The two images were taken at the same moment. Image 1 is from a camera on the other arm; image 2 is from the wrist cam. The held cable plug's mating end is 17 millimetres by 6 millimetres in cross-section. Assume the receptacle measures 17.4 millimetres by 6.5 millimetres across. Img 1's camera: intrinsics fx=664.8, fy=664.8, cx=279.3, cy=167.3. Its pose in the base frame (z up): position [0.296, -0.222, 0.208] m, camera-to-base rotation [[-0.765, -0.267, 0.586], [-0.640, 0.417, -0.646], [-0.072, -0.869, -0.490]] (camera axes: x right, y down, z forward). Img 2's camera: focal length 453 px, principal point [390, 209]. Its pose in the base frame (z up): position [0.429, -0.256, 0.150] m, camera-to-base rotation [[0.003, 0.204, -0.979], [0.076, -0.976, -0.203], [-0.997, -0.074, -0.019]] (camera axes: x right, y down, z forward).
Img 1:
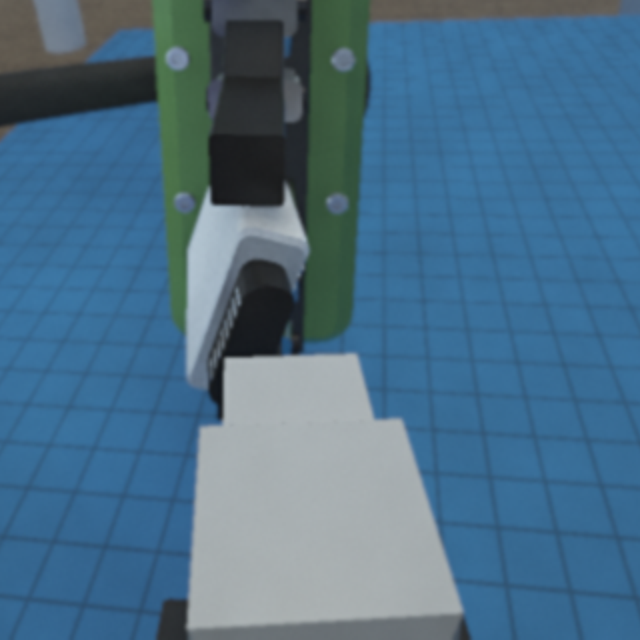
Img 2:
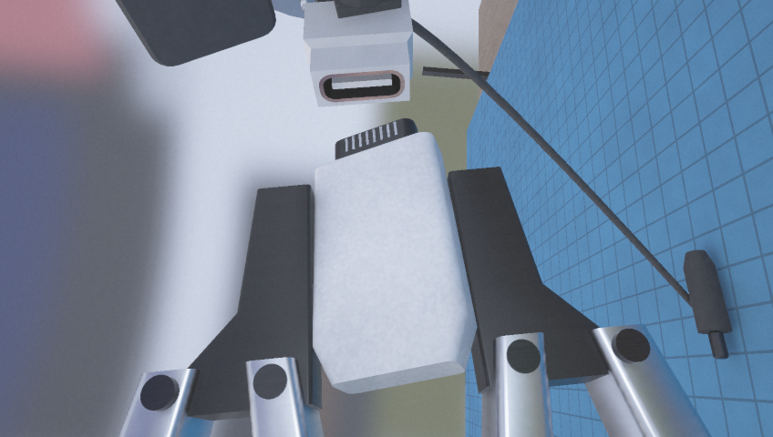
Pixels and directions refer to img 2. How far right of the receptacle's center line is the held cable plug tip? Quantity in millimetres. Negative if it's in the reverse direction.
+2
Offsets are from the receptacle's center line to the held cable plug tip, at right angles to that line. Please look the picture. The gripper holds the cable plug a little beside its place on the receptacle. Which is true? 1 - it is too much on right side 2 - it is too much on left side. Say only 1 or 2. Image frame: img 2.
1
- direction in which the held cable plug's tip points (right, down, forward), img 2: [-0.09, -0.81, 0.58]
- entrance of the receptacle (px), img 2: [362, 86]
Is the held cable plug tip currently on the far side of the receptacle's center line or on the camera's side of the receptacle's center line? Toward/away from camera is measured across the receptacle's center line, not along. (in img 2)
camera's side
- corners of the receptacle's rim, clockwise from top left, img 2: [321, 78], [400, 72], [400, 94], [326, 99]
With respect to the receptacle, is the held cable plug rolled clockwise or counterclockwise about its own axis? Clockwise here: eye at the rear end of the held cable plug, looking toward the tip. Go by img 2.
counterclockwise
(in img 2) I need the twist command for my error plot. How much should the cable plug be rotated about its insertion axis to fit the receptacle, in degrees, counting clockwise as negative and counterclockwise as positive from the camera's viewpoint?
-19°
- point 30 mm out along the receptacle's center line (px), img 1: [271, 276]
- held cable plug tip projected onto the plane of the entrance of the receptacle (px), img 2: [371, 75]
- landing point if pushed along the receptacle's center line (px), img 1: [255, 479]
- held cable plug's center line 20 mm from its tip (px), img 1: [239, 264]
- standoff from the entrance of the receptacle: 18 mm
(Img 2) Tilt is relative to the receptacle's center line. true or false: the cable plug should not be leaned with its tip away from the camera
true
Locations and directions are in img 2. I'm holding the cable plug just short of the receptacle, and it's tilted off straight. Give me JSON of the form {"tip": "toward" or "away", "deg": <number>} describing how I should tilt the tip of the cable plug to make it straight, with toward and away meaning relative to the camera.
{"tip": "toward", "deg": 4}
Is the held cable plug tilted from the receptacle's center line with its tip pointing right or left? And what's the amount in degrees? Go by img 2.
left, 1°
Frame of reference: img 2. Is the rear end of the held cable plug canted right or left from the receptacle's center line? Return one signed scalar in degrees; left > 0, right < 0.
-1
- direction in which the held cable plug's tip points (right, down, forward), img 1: [0.12, 0.36, -0.93]
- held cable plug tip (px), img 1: [251, 350]
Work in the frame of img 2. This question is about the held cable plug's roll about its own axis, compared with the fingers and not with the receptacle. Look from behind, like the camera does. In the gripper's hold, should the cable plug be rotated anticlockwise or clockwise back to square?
It should be rotated clockwise by 19 degrees.
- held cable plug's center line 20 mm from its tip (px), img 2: [383, 220]
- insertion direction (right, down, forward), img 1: [0.06, 0.38, -0.92]
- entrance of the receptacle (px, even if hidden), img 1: [289, 457]
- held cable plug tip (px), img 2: [375, 138]
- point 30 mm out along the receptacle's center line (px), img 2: [367, 196]
